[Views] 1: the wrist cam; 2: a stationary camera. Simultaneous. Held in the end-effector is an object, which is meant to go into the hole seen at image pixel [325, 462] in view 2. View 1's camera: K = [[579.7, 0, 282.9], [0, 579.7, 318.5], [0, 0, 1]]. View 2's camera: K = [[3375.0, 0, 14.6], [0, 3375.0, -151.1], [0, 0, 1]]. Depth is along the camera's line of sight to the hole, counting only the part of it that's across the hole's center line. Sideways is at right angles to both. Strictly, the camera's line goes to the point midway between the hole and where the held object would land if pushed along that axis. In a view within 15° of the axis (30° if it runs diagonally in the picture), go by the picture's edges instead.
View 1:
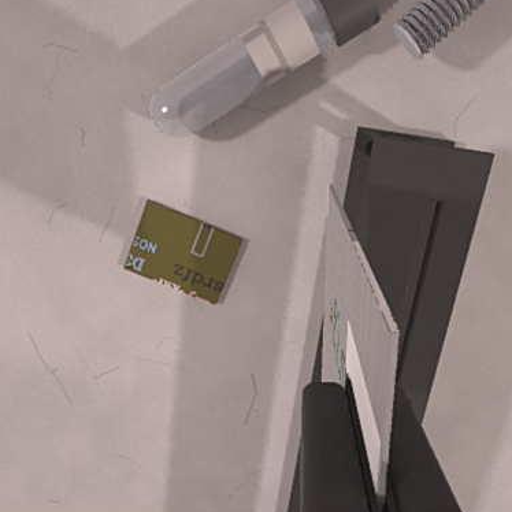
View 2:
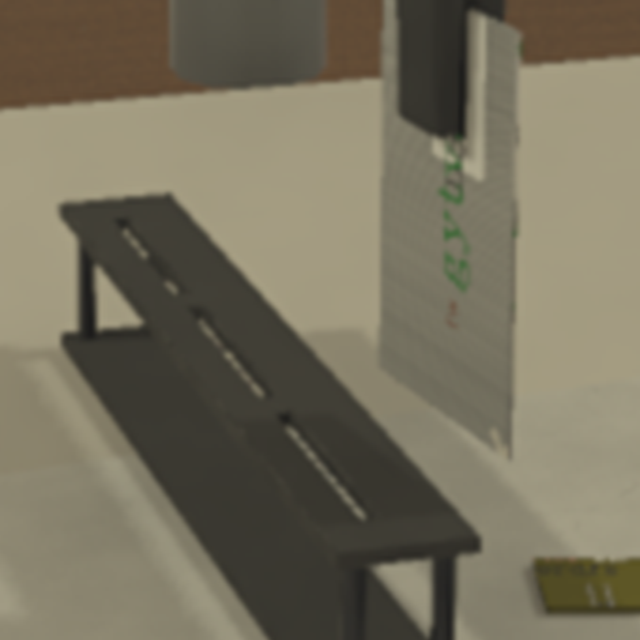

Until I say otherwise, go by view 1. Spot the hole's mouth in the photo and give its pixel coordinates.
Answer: (409, 307)
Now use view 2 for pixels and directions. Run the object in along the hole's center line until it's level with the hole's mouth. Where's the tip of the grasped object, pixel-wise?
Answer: (442, 455)
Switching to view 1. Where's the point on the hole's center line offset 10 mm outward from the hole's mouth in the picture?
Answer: (418, 321)
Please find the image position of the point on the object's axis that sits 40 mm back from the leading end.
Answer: (339, 368)
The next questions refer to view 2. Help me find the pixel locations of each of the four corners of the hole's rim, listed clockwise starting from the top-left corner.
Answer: (275, 411), (289, 410), (379, 516), (364, 518)
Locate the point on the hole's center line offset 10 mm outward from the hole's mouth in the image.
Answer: (325, 415)
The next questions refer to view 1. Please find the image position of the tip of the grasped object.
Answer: (326, 295)
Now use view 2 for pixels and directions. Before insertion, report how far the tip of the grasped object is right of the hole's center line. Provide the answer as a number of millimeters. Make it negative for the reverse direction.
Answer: 23
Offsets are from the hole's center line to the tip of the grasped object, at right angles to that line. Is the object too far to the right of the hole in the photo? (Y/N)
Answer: Y
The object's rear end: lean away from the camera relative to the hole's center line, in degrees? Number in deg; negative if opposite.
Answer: 0
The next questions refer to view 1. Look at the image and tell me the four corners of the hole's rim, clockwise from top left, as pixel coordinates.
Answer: (429, 200), (441, 202), (392, 400), (382, 398)
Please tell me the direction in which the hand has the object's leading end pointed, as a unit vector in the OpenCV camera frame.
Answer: [0.01, -0.37, 0.93]
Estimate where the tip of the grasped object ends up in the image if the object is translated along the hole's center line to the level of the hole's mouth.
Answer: (323, 283)
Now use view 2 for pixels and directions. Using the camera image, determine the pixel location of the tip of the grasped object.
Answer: (442, 412)
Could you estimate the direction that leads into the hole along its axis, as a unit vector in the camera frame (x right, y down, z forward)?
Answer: [0.02, 0.98, 0.22]
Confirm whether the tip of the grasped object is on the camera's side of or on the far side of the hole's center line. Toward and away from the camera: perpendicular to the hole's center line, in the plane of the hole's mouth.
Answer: Far side
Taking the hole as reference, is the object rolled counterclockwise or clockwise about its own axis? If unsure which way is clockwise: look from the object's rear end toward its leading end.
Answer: Counterclockwise
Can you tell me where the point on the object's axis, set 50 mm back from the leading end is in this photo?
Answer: (446, 174)
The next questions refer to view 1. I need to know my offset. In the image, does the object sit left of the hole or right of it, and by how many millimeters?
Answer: Left of it, 18 mm
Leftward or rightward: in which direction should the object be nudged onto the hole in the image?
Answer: Rightward
